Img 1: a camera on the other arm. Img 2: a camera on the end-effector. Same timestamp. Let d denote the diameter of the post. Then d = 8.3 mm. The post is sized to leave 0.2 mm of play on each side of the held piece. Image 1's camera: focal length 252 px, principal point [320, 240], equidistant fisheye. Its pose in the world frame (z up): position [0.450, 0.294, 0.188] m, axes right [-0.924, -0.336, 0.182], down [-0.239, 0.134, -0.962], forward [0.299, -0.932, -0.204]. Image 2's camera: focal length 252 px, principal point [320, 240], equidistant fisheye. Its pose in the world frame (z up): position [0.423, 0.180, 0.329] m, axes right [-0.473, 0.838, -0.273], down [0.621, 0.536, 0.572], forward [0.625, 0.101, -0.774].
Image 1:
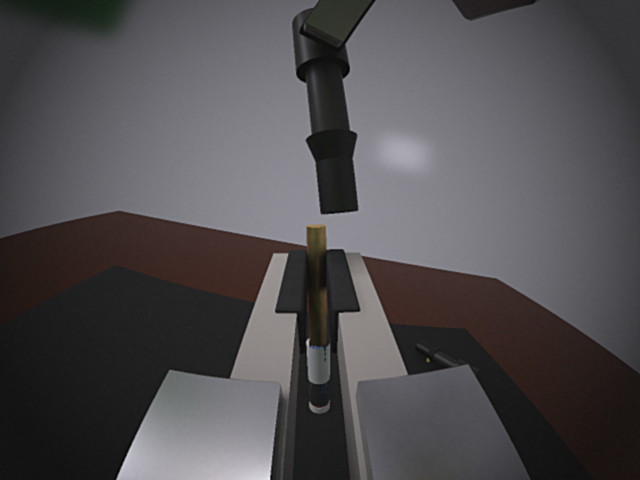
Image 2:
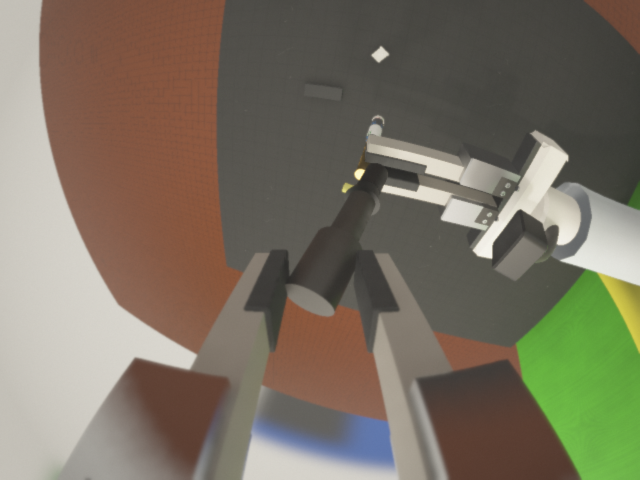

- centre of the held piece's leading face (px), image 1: [339, 212]
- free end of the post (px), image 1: [316, 225]
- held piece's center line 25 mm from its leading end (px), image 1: [332, 148]
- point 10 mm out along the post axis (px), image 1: [315, 201]
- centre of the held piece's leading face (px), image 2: [377, 172]
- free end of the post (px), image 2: [361, 174]
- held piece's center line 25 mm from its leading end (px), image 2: [364, 196]
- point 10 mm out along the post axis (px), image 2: [358, 183]
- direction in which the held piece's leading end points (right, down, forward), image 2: [0.43, -0.72, 0.55]
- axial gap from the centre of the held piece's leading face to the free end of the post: 6.4 mm
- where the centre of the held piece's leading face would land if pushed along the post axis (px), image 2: [378, 167]
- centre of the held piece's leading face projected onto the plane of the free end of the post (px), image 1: [339, 229]
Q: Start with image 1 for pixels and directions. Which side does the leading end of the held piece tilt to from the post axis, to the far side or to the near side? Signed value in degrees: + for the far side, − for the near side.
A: -8
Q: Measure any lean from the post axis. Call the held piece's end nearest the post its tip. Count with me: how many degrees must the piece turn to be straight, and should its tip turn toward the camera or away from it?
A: 8 degrees, away from the camera.
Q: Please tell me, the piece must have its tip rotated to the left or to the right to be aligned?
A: To the left.
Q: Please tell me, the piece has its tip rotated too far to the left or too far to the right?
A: Too far to the right.
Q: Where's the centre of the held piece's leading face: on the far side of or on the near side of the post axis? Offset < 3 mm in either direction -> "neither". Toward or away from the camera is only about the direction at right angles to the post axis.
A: near side
